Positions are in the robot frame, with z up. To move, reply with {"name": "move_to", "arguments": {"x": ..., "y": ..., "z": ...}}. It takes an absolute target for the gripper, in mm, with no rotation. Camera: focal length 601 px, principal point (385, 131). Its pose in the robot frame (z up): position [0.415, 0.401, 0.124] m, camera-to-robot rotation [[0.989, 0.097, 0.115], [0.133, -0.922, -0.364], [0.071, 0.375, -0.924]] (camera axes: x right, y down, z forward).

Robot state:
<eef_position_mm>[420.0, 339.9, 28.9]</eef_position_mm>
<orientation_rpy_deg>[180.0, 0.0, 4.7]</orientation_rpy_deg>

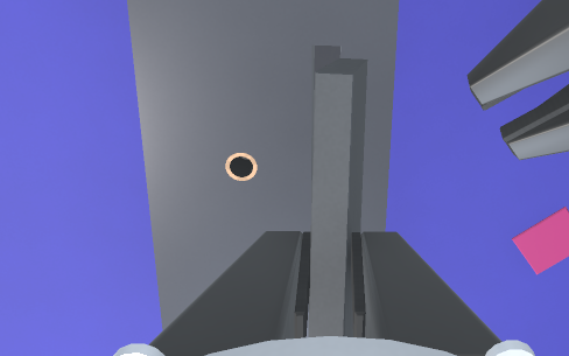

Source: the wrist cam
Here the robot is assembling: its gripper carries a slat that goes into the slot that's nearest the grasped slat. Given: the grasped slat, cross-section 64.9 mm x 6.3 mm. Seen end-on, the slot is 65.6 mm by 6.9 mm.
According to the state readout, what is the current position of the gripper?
[420.0, 339.9, 28.9]
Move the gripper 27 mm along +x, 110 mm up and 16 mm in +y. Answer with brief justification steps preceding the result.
Now at [420.0, 339.9, 28.9]
Move by [27.0, 16.0, 110.0]
x: 420.0 + 27.0 = 447.0
y: 339.9 + 16.0 = 355.9
z: 28.9 + 110.0 = 138.9
=> {"name": "move_to", "arguments": {"x": 447.0, "y": 355.9, "z": 138.9}}
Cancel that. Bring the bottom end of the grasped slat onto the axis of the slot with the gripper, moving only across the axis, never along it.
{"name": "move_to", "arguments": {"x": 414.0, "y": 338.8, "z": 28.9}}
